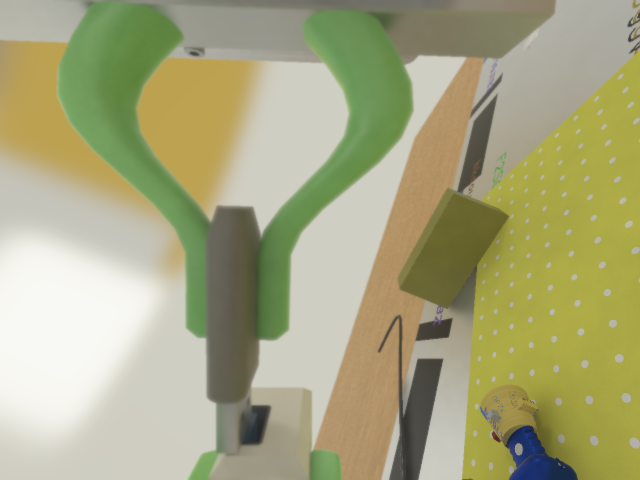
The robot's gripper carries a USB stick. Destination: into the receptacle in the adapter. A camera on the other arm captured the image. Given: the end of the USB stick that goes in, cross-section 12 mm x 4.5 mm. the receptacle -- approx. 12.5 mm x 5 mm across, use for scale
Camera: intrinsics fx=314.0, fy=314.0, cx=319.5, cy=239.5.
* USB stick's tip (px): [235, 432]
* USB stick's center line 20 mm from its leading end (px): [235, 343]
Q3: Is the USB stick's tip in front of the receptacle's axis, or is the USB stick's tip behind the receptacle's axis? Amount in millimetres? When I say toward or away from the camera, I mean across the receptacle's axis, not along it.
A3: 2.6 mm in front
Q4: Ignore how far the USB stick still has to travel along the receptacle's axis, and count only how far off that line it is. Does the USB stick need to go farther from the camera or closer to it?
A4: Farther from the camera, by 2.6 mm.
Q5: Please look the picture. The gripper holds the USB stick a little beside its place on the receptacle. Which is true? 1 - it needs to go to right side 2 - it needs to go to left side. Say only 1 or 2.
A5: 1
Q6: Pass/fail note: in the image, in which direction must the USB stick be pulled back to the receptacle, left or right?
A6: Right
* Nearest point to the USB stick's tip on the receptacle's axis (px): [253, 422]
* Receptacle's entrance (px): [253, 423]
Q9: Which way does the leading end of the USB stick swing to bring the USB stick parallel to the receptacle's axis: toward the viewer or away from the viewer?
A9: Toward
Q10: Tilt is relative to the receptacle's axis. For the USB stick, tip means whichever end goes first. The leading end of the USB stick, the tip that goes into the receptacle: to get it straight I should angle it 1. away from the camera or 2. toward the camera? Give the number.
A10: 2
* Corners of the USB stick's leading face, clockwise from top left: [232, 414], [251, 414], [238, 454], [215, 454]
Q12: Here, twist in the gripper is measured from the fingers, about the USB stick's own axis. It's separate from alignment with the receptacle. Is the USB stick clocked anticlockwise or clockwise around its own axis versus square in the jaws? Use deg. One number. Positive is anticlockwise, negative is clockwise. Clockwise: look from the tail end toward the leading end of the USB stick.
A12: 0
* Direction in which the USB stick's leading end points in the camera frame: [-0.03, 0.99, 0.10]
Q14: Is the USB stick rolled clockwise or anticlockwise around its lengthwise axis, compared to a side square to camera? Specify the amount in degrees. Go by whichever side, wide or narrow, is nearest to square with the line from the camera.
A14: 15 degrees clockwise
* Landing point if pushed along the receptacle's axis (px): [235, 434]
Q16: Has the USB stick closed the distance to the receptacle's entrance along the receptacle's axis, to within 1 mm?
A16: Yes
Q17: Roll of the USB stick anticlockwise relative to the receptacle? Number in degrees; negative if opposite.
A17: 0
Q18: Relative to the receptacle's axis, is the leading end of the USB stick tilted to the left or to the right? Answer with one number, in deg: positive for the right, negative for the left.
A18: -1
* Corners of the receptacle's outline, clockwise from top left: [248, 406], [269, 406], [259, 443], [235, 443]
